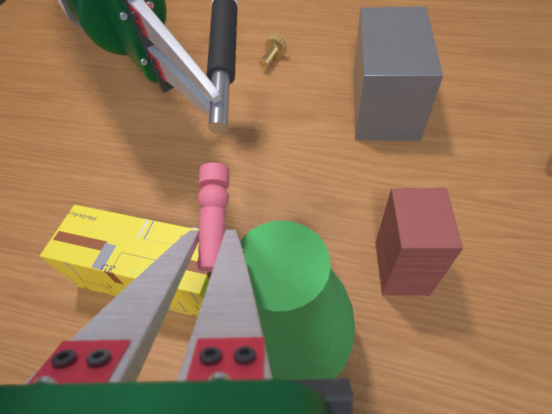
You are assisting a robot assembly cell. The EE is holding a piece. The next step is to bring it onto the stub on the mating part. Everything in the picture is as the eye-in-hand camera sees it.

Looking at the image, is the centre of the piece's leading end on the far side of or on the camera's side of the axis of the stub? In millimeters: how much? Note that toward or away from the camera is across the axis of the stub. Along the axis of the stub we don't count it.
camera's side, 0.5 mm
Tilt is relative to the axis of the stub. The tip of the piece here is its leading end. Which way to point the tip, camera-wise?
Away from the camera.
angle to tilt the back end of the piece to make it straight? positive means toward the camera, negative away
+4.7°
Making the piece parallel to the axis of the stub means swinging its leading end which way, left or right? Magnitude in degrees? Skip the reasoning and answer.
right, 1.0°
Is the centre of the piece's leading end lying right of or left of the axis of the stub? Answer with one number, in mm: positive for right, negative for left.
-0.4
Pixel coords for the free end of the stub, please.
[217, 128]
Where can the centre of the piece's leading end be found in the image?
[214, 169]
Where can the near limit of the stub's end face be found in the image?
[218, 122]
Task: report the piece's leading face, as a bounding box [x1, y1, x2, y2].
[199, 162, 229, 175]
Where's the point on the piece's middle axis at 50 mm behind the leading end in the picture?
[210, 267]
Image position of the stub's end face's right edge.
[227, 129]
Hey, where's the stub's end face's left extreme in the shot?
[207, 127]
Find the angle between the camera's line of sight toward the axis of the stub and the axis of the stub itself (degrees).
52.8°
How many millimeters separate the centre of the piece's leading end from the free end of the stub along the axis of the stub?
26.0 mm
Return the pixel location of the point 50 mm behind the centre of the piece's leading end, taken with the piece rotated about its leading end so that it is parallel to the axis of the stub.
[209, 264]
